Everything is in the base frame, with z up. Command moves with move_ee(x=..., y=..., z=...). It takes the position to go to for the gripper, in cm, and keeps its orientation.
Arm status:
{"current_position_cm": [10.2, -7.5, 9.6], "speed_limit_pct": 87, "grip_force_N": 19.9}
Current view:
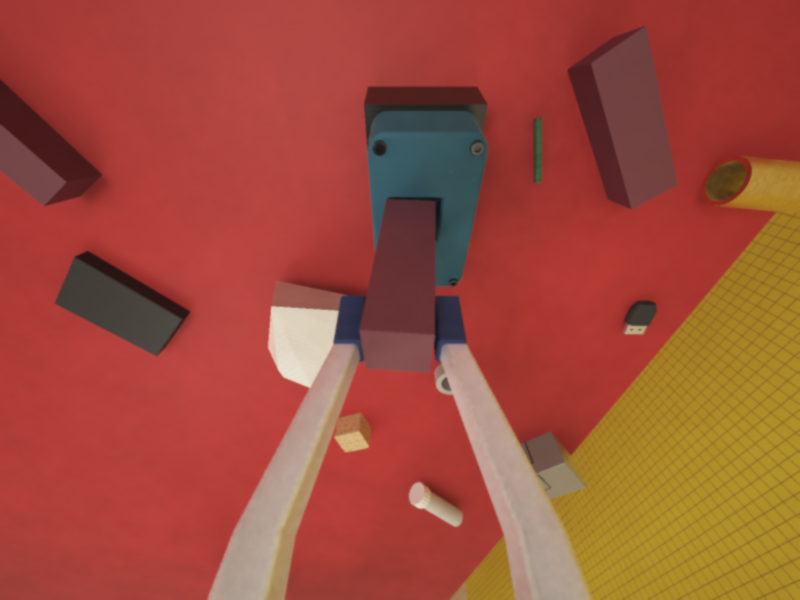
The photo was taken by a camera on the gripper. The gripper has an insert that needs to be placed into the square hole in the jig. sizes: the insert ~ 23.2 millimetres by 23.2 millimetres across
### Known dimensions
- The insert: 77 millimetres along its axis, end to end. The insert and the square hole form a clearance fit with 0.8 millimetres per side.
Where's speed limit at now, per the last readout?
87%
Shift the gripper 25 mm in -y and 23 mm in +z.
move_ee(x=10.2, y=-10.0, z=11.9)
